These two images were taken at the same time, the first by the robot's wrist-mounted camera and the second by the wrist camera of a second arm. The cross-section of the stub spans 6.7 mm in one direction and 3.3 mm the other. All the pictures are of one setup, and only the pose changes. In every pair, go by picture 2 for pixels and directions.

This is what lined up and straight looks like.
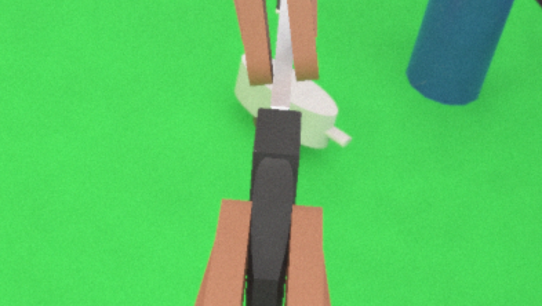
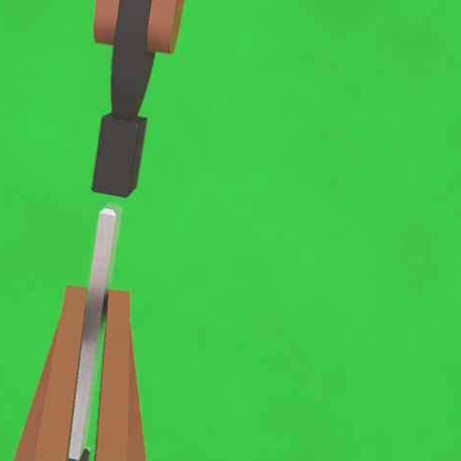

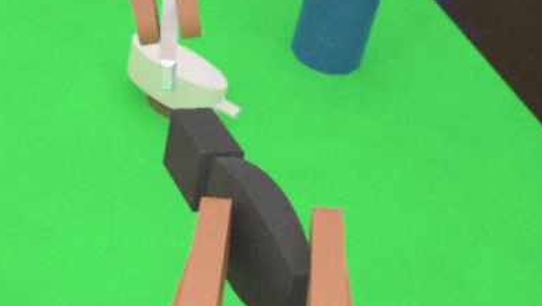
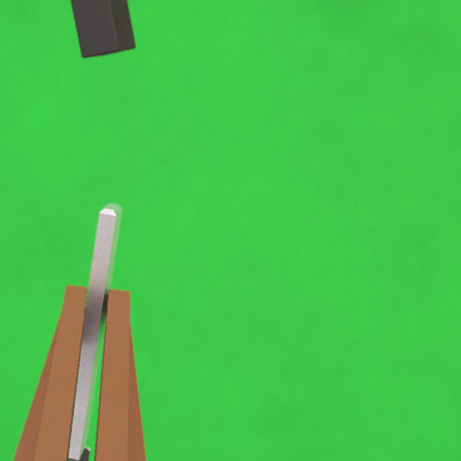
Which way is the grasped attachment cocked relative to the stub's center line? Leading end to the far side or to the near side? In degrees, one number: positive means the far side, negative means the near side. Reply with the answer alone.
-4
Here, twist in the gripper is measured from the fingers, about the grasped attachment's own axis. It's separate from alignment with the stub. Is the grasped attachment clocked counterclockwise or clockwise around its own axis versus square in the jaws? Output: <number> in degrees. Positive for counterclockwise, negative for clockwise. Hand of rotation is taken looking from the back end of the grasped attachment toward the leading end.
-7
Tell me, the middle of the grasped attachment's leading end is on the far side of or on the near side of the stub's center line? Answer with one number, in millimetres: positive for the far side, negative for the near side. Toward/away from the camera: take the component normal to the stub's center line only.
-4.2
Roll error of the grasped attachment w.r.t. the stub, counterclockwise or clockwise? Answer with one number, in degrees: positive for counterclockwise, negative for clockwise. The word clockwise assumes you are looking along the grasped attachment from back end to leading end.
-7
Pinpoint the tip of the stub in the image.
(111, 206)

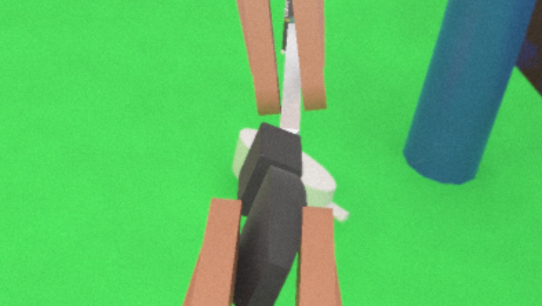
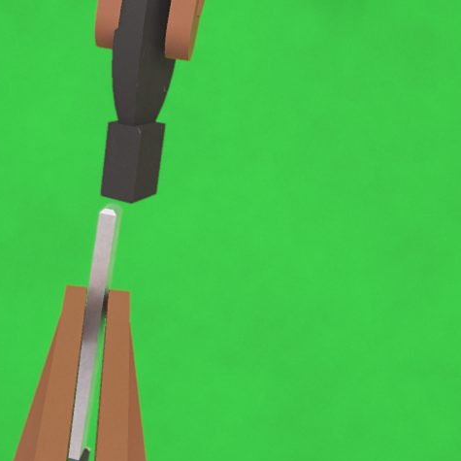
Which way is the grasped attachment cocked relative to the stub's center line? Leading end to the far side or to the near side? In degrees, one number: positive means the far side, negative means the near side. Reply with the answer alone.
2
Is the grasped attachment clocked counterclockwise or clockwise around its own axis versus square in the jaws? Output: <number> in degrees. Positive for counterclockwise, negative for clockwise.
-18
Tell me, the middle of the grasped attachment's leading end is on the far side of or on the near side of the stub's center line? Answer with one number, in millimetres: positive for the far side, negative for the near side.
-0.3
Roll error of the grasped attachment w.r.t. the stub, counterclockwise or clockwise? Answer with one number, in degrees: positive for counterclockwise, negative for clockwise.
-18
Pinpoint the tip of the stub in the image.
(111, 206)

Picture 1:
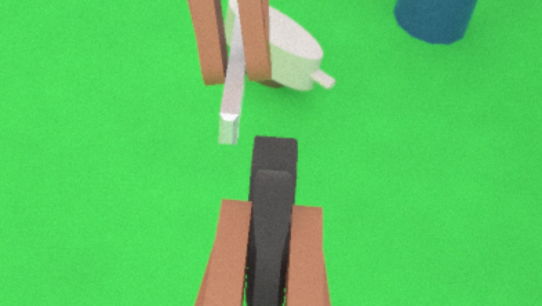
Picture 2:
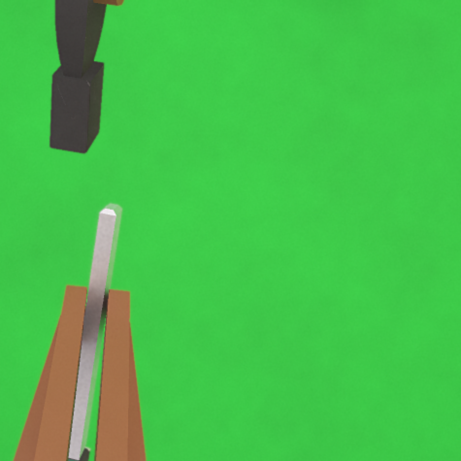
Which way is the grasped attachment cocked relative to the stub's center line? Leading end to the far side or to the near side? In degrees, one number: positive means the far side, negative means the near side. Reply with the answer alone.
16
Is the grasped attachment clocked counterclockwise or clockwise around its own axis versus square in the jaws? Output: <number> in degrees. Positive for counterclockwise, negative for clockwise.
0
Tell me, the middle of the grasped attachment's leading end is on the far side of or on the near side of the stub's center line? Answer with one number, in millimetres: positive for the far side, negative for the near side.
-0.6
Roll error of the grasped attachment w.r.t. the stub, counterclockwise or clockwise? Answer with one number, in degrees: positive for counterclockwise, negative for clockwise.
0
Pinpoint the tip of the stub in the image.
(111, 206)

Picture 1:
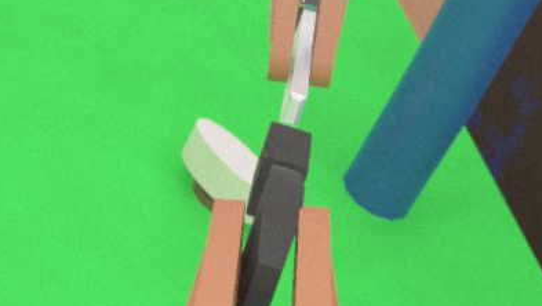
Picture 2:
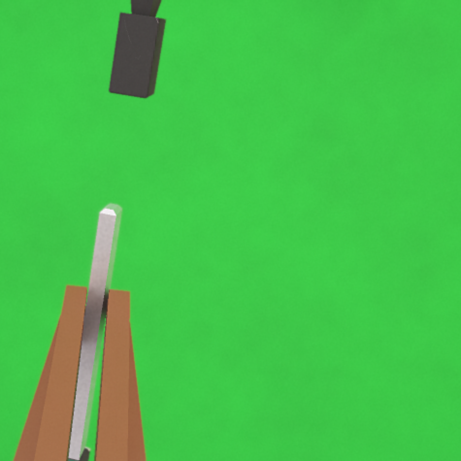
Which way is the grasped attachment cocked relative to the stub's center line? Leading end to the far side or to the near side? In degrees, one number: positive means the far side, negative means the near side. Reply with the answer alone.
-1
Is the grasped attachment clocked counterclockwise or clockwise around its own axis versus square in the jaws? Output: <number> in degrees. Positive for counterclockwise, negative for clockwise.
-13
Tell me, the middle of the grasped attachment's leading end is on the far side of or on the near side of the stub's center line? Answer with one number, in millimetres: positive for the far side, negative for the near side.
-1.1
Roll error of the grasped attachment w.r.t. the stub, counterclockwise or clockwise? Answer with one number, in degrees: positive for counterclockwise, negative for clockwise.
1
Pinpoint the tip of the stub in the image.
(111, 206)
